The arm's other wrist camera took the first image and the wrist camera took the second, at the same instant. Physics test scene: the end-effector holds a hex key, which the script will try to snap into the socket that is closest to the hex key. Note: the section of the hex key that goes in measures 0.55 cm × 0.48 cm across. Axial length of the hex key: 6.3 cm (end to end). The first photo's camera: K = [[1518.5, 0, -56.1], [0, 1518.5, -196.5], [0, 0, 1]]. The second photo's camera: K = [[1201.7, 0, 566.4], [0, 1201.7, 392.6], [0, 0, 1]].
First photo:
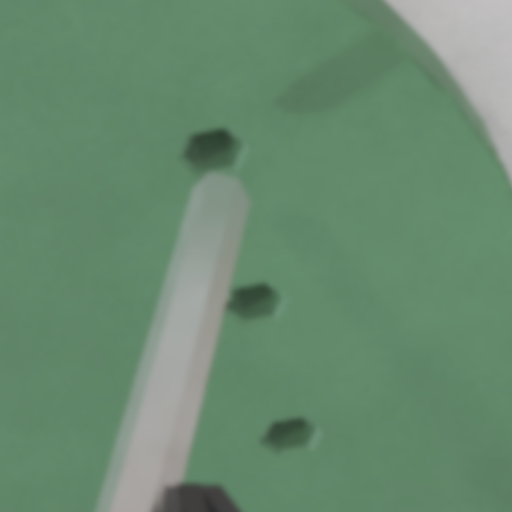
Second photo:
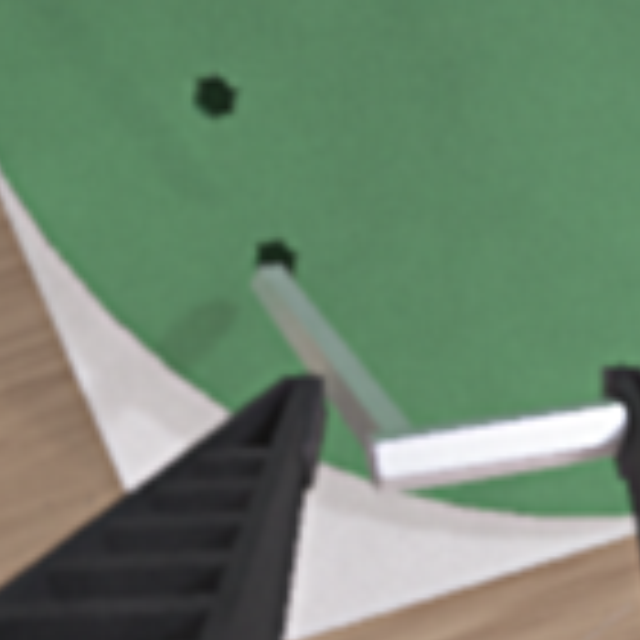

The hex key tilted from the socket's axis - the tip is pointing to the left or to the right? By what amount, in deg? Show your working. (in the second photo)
Tip at (271, 283)
50 mm back along its center line: (372, 418)
If it were straight, that would be at (191, 374)
The difference has a component of 172.8 px to the right
At about 10.65 px/mm, that's 172.8 / 10.65 = 16.2 mm
Its rear end leans asin(16.2 / 50) = 19° that way, so its tip points to the left
Answer: 19° left

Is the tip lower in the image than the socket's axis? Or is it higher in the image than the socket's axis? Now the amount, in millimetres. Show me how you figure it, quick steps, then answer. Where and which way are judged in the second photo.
Tip at (271, 283), socket at (274, 261)
Gap along the axis ≈ 7.2 mm
Pushed straight in, it lands at (278, 274)
Its miss has a component of 13.5 px toward the bottom of the picture
Scale that way ≈ 7.18 px/mm
Offset = 13.5 / 7.18 = 1.9 mm
Answer: 1.9 mm lower

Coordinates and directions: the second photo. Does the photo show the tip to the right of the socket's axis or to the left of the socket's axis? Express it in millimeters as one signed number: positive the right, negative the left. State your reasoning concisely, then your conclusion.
Tip at (271, 283), socket at (274, 261)
Gap along the axis ≈ 7.2 mm
Pushed straight in, it lands at (278, 274)
Its miss has a component of 3.8 px to the right
Scale that way ≈ 7.33 px/mm
Offset = 3.8 / 7.33 = 0.5 mm
Answer: 0.5

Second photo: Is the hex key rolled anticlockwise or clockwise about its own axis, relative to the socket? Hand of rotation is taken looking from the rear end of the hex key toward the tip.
clockwise

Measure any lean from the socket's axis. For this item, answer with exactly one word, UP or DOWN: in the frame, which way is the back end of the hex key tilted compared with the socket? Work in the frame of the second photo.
DOWN

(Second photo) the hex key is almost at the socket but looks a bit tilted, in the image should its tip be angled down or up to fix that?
its tip should be angled down.
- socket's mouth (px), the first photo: (213, 153)
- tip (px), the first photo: (221, 192)
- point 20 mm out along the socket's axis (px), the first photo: (247, 312)
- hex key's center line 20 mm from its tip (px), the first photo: (182, 335)
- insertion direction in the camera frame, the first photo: [0.00, -0.51, 0.86]
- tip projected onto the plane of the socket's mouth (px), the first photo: (210, 140)
